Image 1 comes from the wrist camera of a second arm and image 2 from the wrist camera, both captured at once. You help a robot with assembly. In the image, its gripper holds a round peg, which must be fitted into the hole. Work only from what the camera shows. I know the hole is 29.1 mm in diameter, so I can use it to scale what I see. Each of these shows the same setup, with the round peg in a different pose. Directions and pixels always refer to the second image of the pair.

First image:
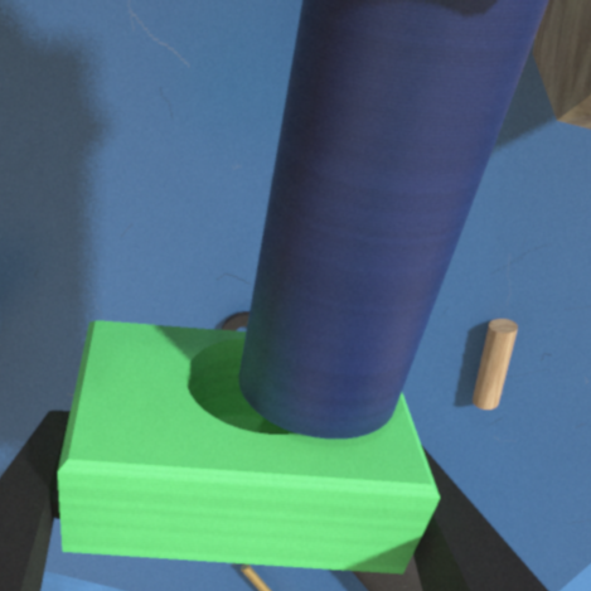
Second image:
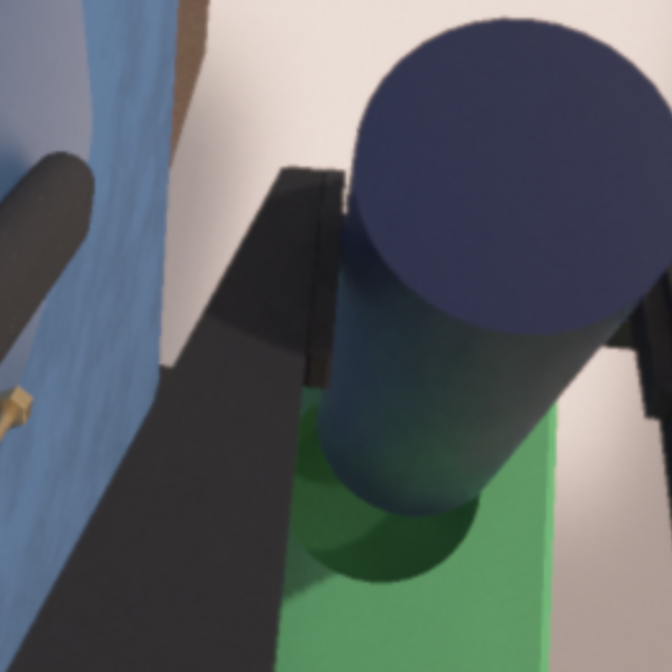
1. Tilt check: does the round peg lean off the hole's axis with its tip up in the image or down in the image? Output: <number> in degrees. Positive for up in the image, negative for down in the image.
0

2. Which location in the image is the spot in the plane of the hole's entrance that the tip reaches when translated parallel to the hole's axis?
(412, 423)

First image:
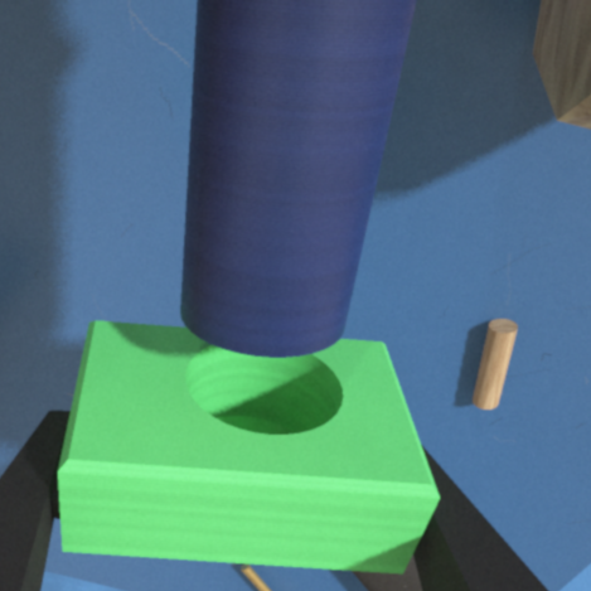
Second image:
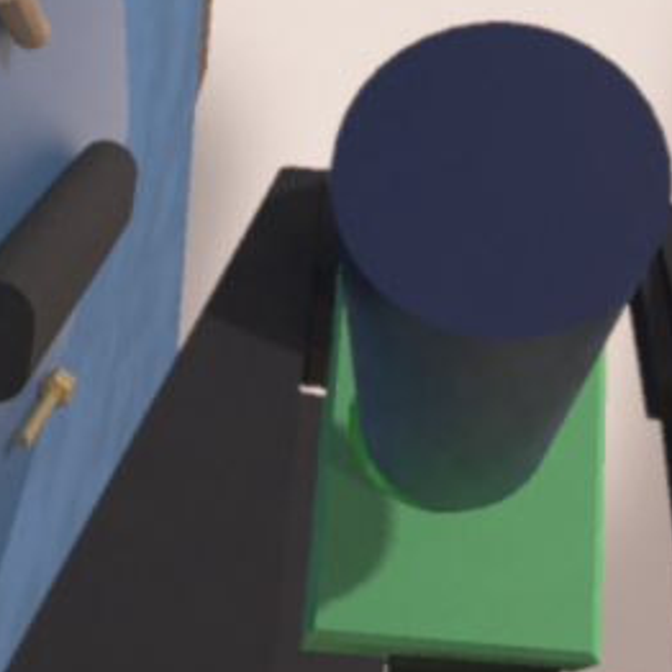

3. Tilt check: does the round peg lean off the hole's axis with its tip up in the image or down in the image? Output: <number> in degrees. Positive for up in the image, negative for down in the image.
1

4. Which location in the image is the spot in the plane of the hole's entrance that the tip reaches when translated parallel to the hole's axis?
(444, 436)

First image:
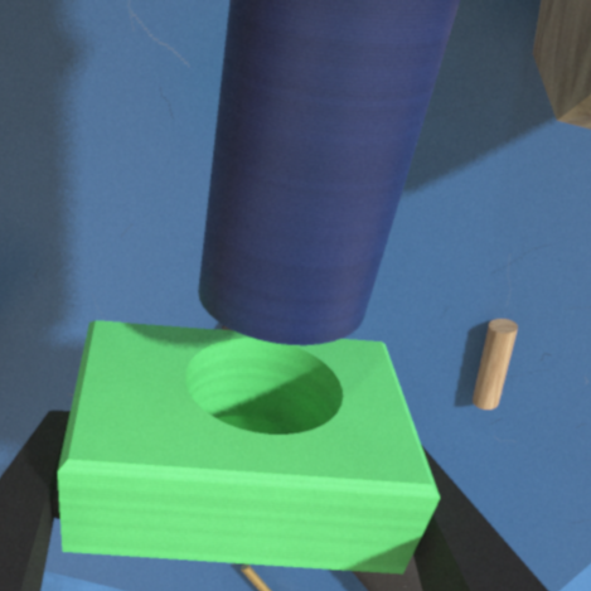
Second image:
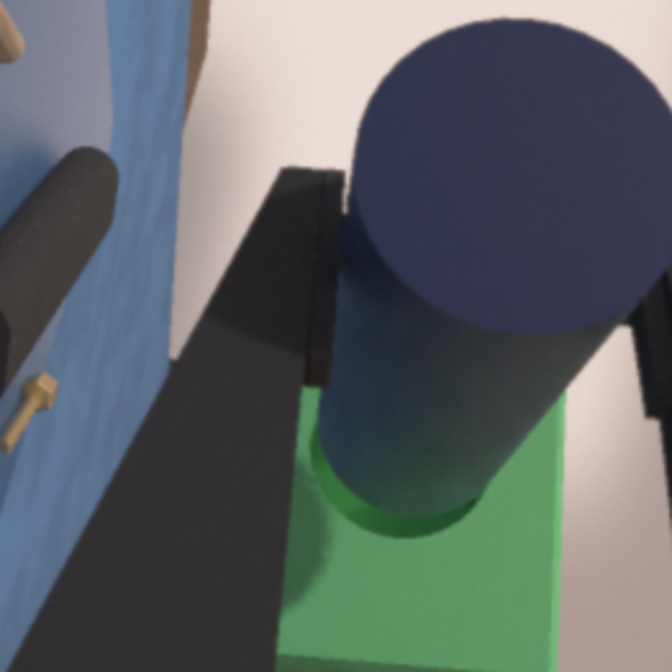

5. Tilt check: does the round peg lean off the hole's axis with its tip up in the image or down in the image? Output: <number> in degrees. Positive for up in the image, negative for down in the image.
0

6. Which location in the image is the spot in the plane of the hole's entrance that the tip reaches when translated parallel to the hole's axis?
(403, 444)

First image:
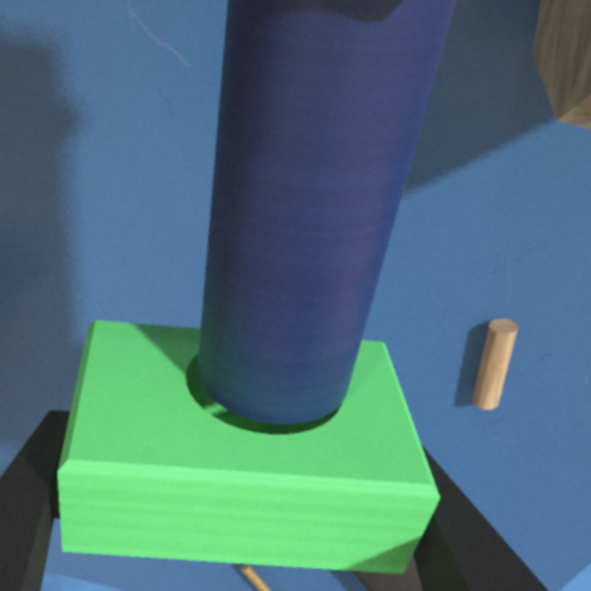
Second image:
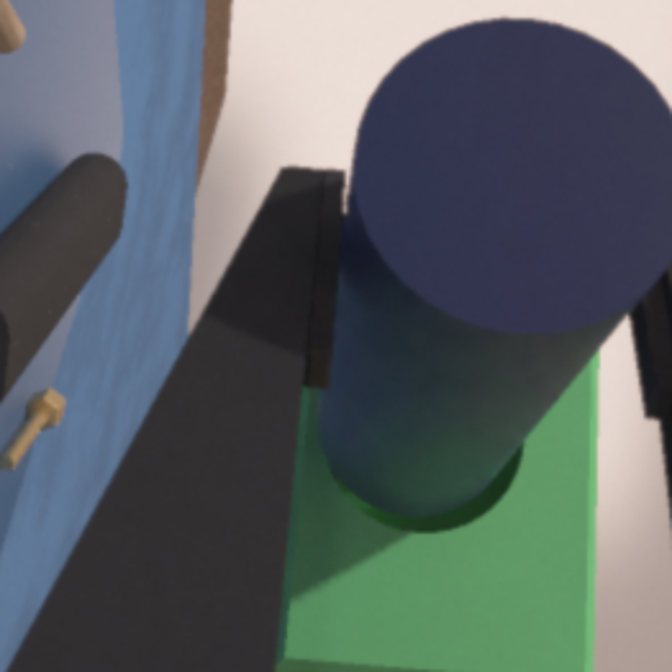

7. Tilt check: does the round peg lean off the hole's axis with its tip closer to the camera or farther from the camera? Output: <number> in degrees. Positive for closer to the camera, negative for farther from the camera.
-1

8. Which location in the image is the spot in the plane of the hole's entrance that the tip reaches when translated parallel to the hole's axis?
(413, 420)

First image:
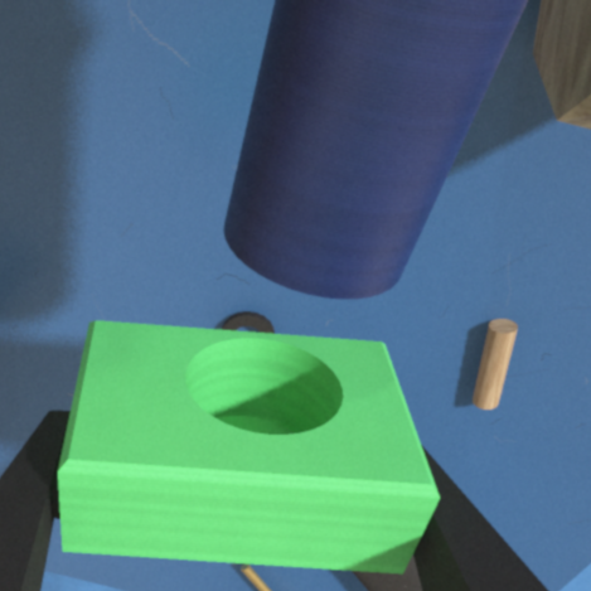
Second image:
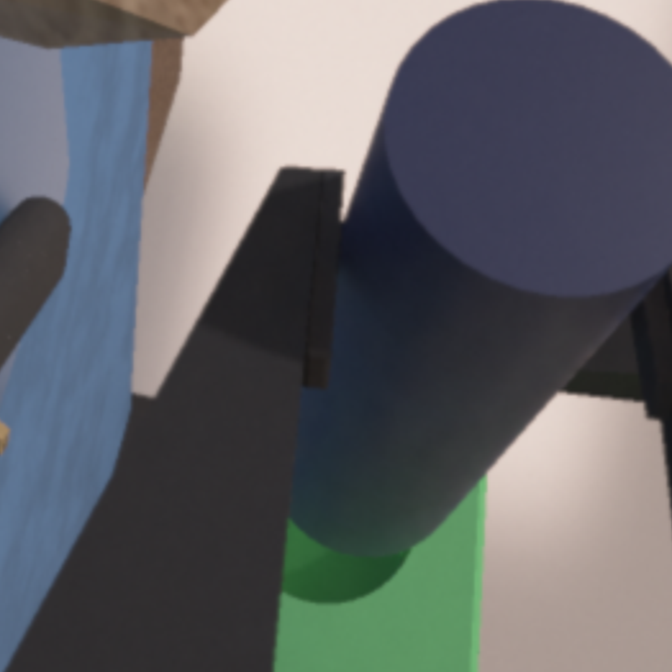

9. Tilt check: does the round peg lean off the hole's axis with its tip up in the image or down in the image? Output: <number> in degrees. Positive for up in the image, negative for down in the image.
-4

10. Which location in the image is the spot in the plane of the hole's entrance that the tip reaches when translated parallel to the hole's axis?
(350, 496)

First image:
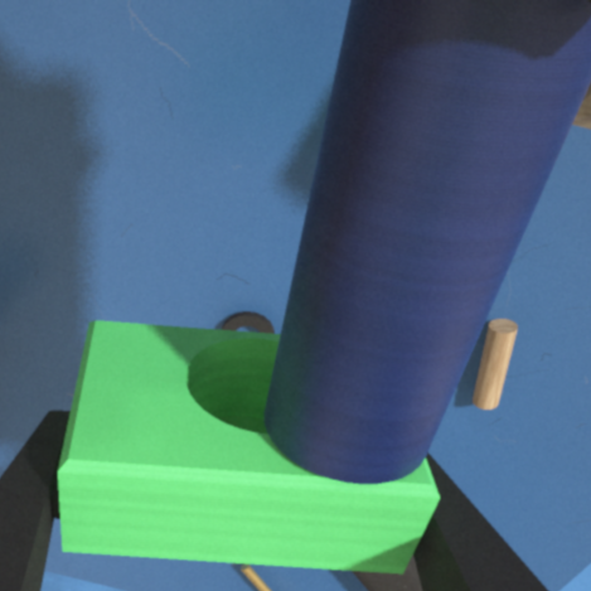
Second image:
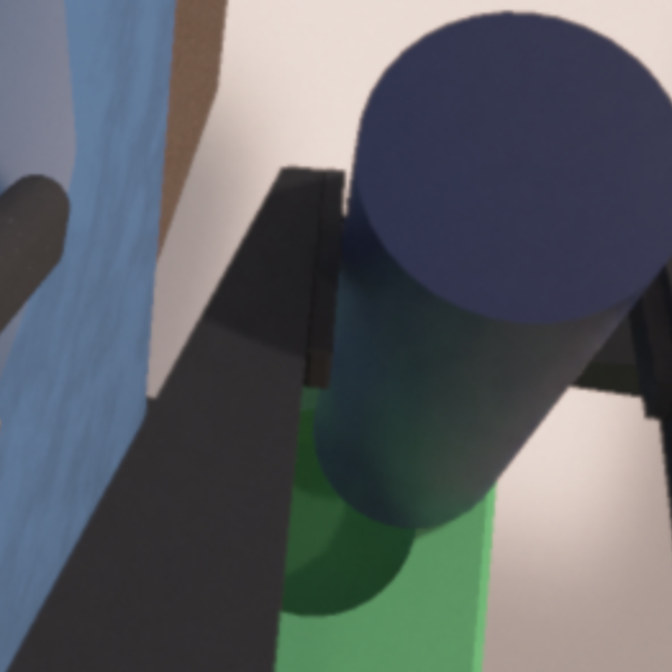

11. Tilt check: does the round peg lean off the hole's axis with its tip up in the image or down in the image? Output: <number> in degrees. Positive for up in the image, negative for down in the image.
0

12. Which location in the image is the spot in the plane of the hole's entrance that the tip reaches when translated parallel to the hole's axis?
(410, 432)
